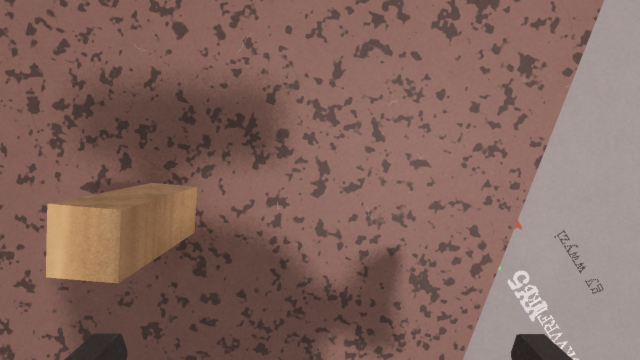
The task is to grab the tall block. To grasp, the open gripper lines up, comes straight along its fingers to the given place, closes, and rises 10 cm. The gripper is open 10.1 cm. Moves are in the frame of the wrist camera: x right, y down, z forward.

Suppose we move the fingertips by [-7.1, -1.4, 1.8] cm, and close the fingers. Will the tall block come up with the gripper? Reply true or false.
true
